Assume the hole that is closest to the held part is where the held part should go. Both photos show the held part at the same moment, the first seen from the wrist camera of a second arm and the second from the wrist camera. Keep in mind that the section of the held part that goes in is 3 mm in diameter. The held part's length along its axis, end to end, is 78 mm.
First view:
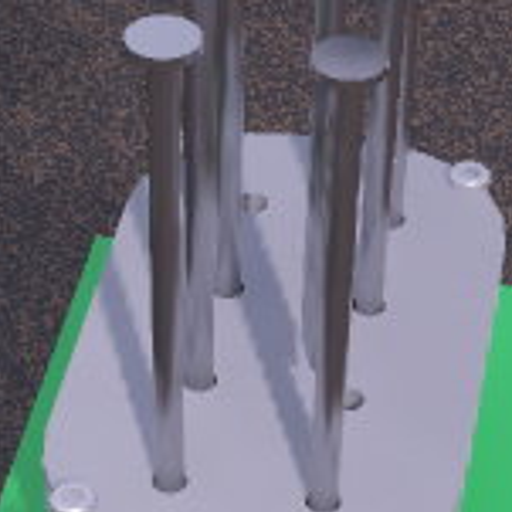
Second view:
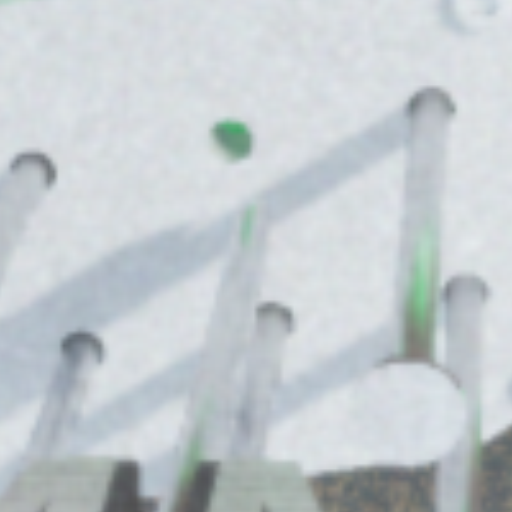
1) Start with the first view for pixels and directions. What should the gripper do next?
Move the held part 4 mm right and 2 mm to the far side. Then push it straight in.
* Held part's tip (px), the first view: (313, 370)
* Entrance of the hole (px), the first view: (347, 399)
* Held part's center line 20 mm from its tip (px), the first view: (321, 210)
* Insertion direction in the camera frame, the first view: [0.00, 0.62, 0.78]
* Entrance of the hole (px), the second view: (230, 141)
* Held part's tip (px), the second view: (260, 202)
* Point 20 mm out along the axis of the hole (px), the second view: (200, 242)
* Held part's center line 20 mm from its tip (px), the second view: (233, 313)
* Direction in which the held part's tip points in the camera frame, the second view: [0.02, -0.45, 0.89]
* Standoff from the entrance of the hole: 5 mm
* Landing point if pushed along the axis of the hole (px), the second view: (267, 177)
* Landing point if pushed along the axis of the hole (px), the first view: (311, 408)
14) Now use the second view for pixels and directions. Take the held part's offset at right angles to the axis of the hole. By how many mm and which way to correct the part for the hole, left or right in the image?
4 mm left
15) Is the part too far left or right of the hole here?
right
